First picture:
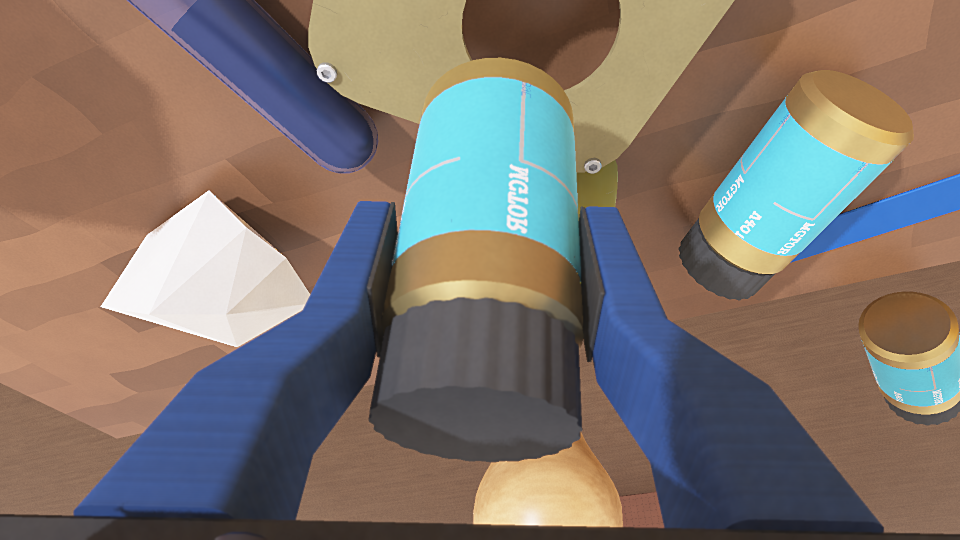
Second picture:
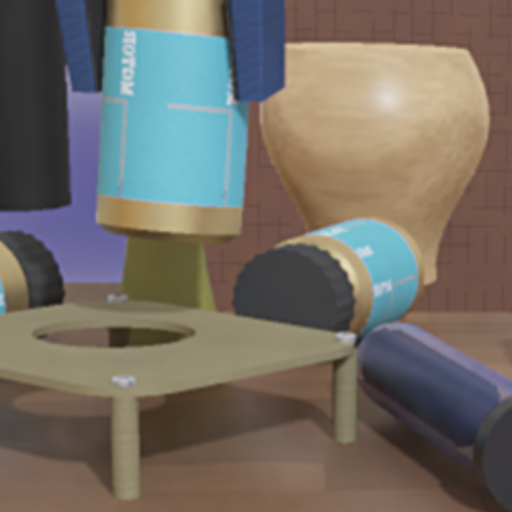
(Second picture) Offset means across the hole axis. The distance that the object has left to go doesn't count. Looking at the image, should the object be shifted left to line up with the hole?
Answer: Yes
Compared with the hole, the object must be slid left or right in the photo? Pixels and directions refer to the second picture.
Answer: Left
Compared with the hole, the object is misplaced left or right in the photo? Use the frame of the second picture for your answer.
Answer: Right
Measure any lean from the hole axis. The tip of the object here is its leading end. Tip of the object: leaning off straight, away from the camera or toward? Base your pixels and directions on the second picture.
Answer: Toward
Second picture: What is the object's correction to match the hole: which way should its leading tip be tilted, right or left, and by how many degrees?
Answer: Right, 5 degrees
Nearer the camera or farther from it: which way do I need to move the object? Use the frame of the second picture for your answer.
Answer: Nearer the camera.
